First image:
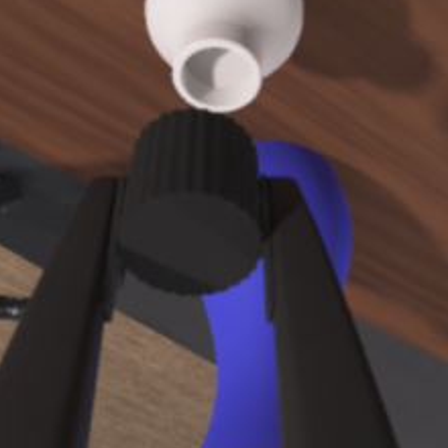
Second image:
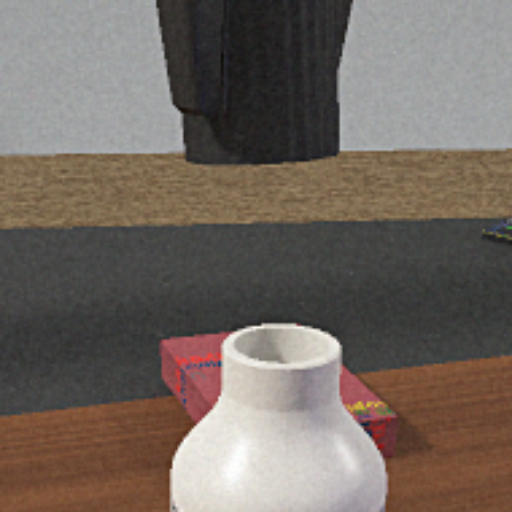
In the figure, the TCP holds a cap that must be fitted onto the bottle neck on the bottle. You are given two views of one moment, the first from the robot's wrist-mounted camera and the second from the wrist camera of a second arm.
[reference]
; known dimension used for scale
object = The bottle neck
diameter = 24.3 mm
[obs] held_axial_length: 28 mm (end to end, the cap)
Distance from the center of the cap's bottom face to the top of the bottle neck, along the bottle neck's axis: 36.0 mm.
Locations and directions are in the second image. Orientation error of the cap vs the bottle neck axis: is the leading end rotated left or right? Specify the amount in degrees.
4° right

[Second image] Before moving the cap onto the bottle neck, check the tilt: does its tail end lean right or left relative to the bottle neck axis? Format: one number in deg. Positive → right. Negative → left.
-4

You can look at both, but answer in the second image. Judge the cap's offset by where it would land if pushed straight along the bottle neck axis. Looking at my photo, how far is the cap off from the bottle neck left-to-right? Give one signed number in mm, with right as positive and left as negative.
-4.4 mm

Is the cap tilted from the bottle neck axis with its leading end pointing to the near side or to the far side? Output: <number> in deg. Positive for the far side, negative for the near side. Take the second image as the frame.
-7

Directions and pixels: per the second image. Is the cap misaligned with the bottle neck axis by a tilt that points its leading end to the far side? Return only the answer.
no
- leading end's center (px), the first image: [195, 161]
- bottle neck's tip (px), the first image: [216, 78]
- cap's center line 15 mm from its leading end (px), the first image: [192, 203]
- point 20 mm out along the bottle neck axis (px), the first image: [211, 127]
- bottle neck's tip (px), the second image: [282, 344]
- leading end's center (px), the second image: [262, 156]
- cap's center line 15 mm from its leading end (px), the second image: [257, 66]
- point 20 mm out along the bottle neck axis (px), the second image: [284, 245]
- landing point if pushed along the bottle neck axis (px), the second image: [260, 343]
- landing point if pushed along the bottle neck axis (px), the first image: [207, 66]
